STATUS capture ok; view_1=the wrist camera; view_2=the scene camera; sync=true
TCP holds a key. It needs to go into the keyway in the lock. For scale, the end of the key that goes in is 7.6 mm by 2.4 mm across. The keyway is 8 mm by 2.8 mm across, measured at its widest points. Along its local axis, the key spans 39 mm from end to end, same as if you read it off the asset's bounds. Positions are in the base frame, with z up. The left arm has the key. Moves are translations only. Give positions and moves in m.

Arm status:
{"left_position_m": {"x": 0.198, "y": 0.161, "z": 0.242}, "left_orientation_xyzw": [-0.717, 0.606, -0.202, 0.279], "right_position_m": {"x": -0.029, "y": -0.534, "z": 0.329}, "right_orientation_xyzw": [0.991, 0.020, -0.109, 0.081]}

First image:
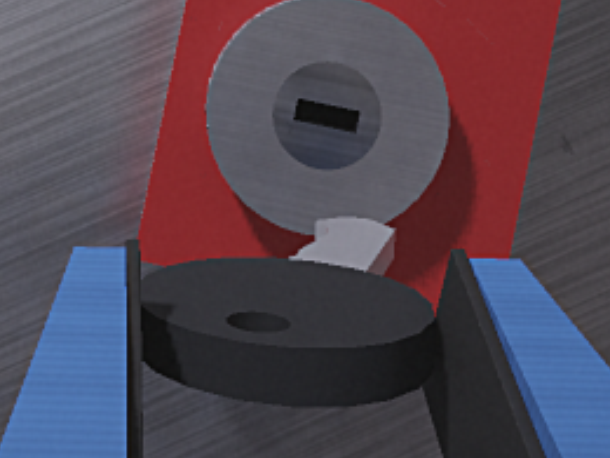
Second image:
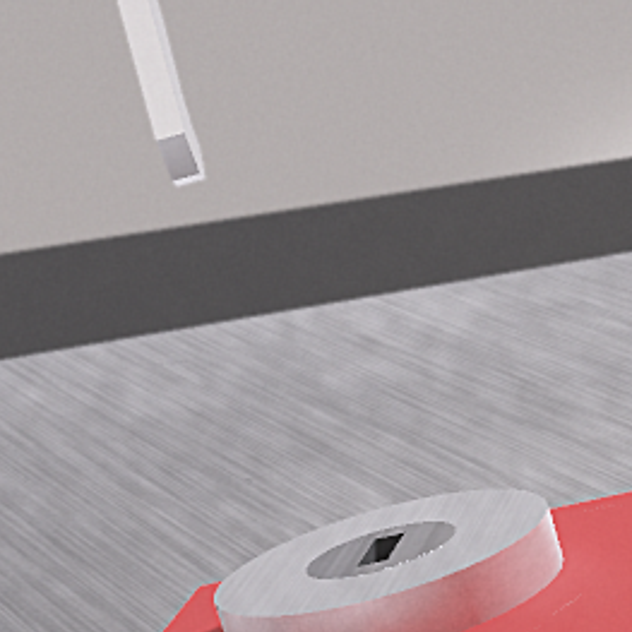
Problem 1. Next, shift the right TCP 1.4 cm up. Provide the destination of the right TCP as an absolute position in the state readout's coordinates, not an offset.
{"x": -0.029, "y": -0.534, "z": 0.343}
